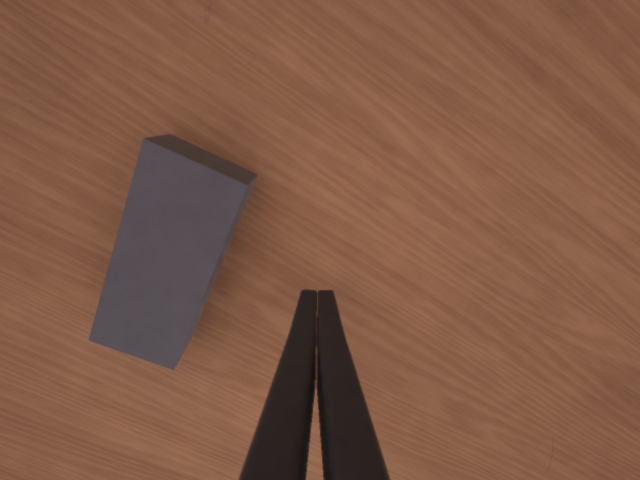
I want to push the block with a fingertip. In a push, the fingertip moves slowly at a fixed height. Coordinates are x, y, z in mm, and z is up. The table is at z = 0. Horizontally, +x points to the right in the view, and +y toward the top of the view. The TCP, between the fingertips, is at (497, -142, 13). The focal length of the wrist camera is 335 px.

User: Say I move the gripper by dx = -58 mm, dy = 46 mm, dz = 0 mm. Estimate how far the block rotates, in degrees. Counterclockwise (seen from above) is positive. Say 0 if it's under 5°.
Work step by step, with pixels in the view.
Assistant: The push goes from (316, 316) to (118, 183).
In the view, it goes mostly left.
The center of mass is at (172, 258). Projected to the push's height, it's at (166, 264).
The push's line passes above the center of mass.
Pushing left, above the center of mass, turns it counterclockwise.
Answer: 50

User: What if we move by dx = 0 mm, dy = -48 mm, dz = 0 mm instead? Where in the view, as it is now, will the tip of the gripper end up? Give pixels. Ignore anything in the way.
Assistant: (317, 420)
